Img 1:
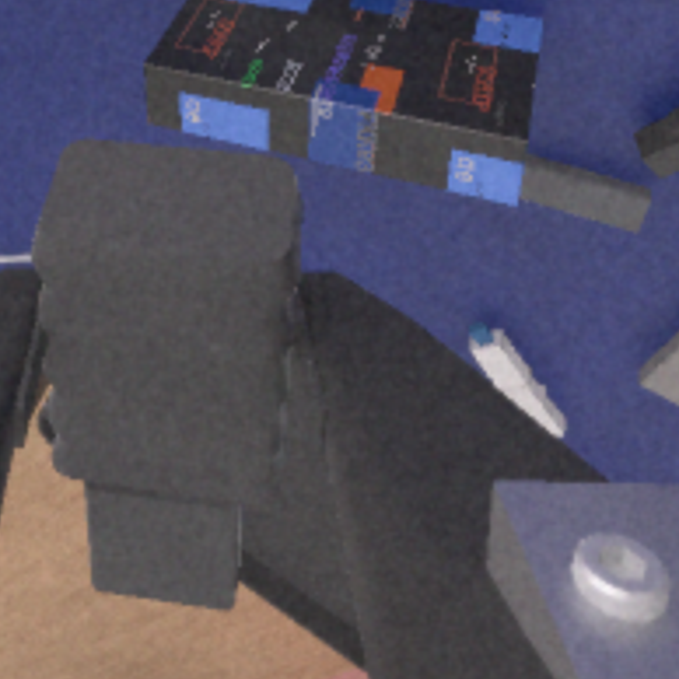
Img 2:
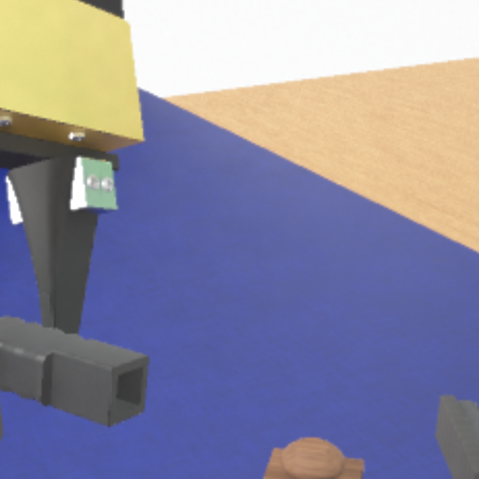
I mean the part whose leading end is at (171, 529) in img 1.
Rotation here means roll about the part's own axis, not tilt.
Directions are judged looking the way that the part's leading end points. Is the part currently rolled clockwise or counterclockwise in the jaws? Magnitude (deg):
7 degrees clockwise
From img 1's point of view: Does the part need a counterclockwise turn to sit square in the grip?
yes
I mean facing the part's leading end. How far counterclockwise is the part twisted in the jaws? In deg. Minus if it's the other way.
+7
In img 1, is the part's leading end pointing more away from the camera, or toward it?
away
